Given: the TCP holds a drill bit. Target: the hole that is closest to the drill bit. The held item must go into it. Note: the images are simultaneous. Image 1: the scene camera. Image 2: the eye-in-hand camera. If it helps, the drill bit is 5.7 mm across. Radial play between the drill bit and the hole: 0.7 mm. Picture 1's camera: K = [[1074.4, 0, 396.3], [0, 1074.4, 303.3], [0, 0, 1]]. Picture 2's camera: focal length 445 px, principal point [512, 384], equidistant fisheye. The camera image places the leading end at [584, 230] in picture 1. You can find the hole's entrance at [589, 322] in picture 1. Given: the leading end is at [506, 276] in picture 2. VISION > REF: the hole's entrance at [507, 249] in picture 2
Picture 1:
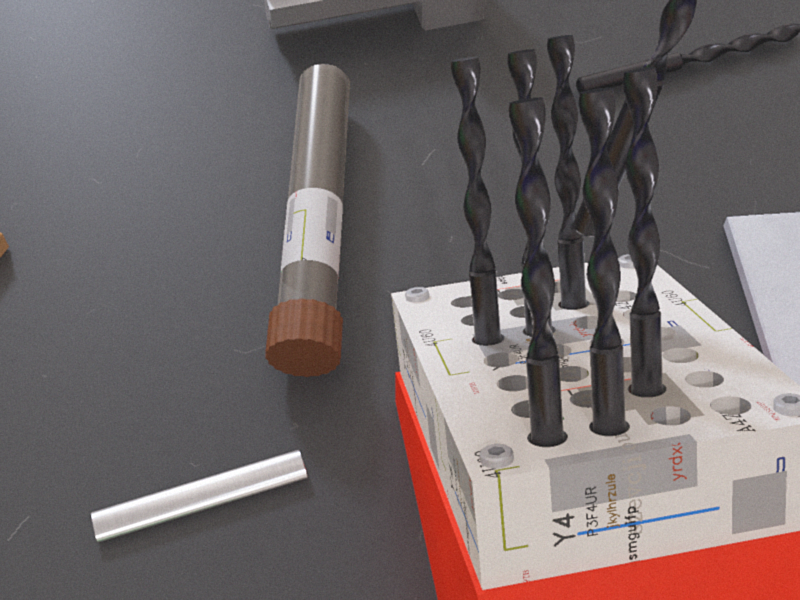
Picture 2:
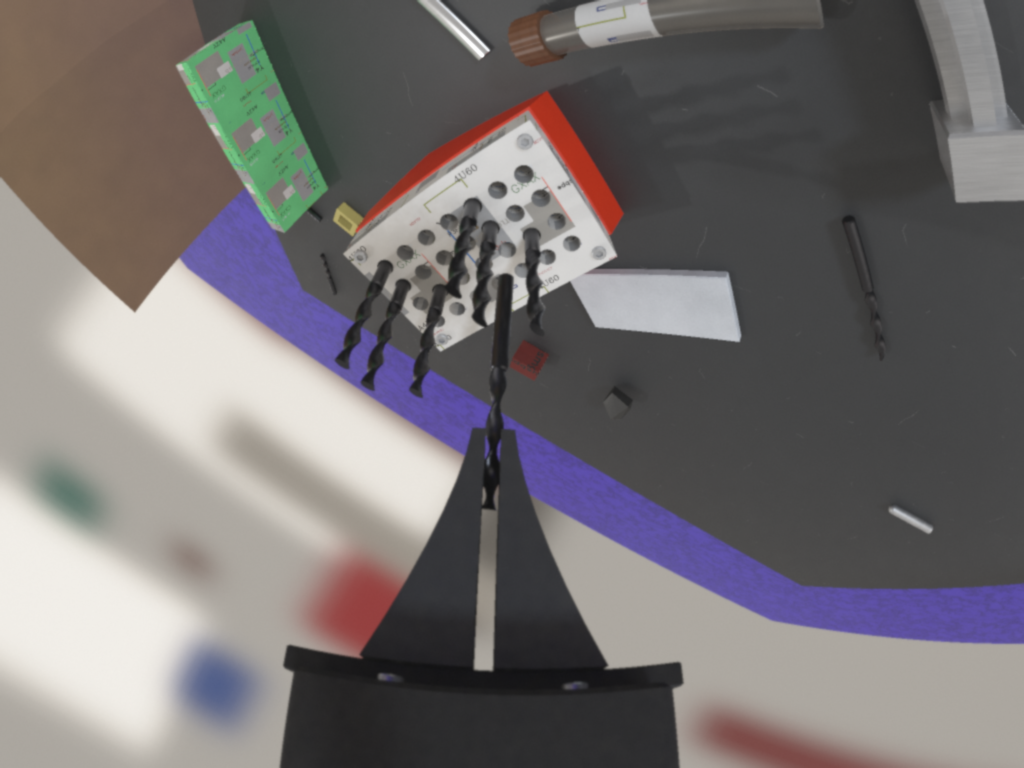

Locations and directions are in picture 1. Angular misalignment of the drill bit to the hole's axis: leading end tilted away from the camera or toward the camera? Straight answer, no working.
Away

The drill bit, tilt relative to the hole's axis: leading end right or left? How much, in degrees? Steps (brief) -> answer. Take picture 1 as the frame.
Leading end at [584, 230]
30 mm back along its center line: [640, 101]
If it were straight, that would be at [578, 86]
The difference has a component of 61.0 px right
At about 5.25 px/mm, that's 61.0 / 5.25 = 11.6 mm
Its back end leans asin(11.6 / 30) = 23° that way, so its leading end points left
So: 23° left

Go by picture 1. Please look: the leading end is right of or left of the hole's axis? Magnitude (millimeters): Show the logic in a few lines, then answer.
Leading end at [584, 230], hole at [589, 322]
Gap along the axis ≈ 20.7 mm
Pushed straight in, it lands at [588, 322]
Its miss has a component of 0.9 px left
Scale that way ≈ 4.73 px/mm
Offset = 0.9 / 4.73 = 0.2 mm
So: 0.2 mm left

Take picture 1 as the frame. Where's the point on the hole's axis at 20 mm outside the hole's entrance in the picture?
[585, 234]

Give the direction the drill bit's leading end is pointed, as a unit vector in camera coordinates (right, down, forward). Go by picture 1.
[-0.26, 0.79, 0.56]

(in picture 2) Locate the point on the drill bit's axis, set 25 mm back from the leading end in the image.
[501, 340]

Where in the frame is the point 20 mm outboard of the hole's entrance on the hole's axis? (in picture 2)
[506, 276]

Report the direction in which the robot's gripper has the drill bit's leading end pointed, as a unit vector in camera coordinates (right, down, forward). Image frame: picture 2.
[0.06, -0.93, 0.35]

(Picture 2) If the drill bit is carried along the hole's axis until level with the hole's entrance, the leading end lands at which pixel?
[507, 249]
